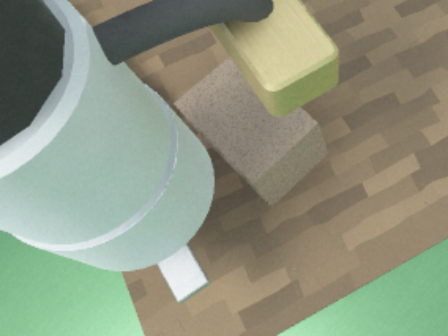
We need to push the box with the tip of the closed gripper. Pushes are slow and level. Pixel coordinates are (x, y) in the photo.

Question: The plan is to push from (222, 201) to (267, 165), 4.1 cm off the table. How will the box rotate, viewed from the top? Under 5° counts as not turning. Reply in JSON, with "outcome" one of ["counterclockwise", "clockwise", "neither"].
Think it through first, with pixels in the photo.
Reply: In the photo, it goes mostly right.
The center of mass is at (255, 129). Projected to the push's height, it's at (248, 118).
The push's line passes below the center of mass.
Pushing right, below the center of mass, turns it counterclockwise.
Answer: {"outcome": "counterclockwise"}
